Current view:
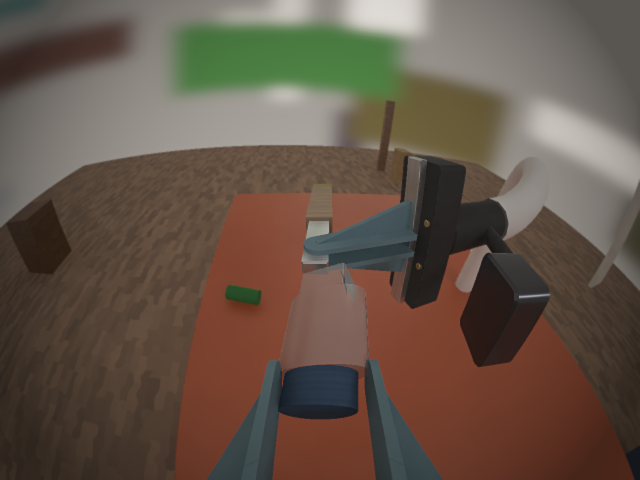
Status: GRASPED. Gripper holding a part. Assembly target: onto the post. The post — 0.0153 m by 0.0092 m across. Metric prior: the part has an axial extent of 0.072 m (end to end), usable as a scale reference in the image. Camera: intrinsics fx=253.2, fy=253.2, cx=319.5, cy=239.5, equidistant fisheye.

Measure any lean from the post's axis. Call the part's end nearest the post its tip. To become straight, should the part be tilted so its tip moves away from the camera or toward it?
It should be tilted so its tip moves away from the camera.
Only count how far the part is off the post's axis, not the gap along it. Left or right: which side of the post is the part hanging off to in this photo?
right
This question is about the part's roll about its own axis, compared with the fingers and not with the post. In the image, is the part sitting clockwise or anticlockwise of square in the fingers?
anticlockwise
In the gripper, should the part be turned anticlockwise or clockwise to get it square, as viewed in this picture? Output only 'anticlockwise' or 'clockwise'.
clockwise
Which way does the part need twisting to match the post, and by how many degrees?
Clockwise, 22°
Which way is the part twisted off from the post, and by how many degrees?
Counterclockwise, 22°
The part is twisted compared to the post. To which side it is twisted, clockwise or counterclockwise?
Counterclockwise
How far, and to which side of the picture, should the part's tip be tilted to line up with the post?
3° to the left
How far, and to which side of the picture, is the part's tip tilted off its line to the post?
3° to the right
